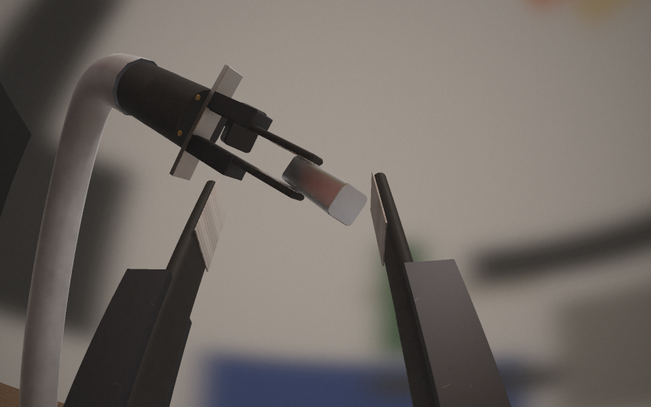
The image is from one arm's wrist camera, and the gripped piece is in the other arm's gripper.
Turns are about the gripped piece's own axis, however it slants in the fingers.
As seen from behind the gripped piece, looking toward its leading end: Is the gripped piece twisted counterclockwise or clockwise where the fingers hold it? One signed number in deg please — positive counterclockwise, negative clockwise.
6.7
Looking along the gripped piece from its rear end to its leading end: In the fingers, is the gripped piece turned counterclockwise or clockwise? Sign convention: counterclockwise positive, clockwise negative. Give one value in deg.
6.7
